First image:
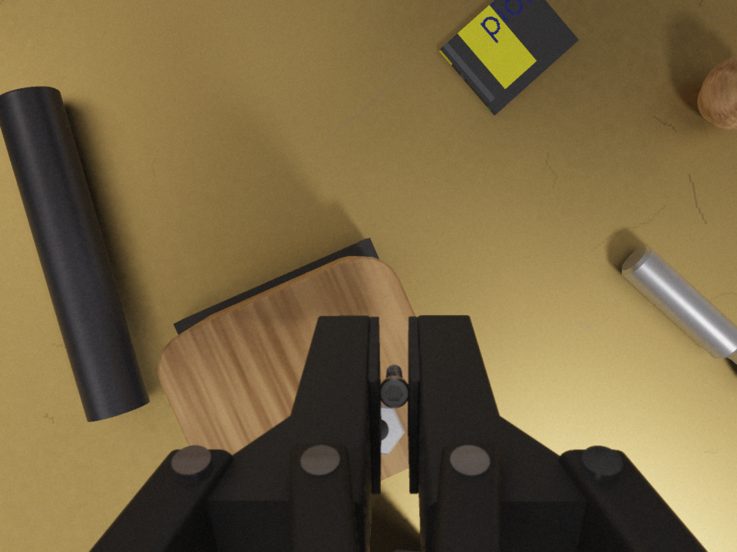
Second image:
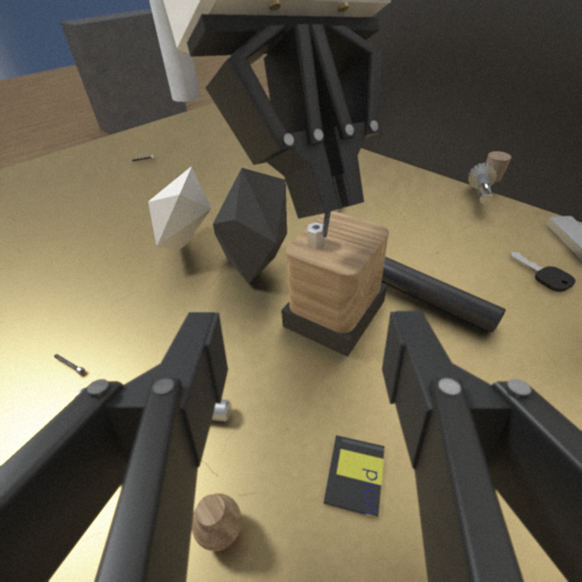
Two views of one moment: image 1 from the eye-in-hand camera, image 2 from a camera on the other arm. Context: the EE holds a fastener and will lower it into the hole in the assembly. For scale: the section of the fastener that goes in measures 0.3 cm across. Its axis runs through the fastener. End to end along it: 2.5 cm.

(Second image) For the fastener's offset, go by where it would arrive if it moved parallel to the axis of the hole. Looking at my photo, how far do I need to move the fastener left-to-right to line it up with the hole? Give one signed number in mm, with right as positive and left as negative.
-4.2 mm
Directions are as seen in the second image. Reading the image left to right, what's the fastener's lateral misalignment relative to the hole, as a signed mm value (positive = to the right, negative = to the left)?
+4.2 mm
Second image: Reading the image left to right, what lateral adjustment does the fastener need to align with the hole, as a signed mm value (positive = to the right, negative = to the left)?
-4.2 mm
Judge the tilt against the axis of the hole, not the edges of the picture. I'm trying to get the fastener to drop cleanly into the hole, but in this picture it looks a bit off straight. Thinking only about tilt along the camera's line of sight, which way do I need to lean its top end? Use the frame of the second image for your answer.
Toward the camera
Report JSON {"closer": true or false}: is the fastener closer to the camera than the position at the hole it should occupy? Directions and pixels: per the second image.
{"closer": true}
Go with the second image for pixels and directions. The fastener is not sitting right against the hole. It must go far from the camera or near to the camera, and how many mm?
Far from the camera, by 10.6 mm.
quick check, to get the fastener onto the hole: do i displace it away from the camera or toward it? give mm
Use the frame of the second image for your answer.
away from the camera, 10.6 mm
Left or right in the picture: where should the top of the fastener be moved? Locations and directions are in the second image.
Left
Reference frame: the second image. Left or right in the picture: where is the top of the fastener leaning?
Right
